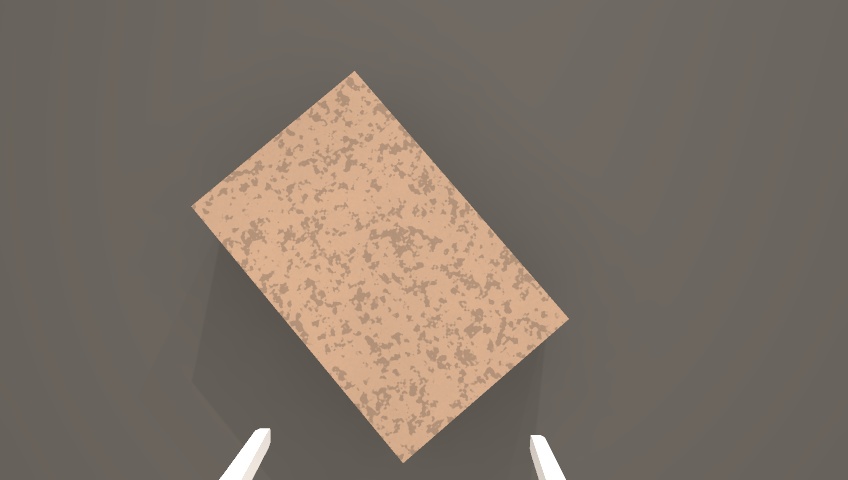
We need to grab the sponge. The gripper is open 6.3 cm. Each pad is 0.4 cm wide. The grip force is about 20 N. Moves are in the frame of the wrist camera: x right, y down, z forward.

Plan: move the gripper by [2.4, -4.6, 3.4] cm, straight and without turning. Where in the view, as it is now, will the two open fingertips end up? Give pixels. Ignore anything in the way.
[380, 244] and [587, 248]

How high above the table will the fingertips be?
0.7 cm

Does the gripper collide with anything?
Yes
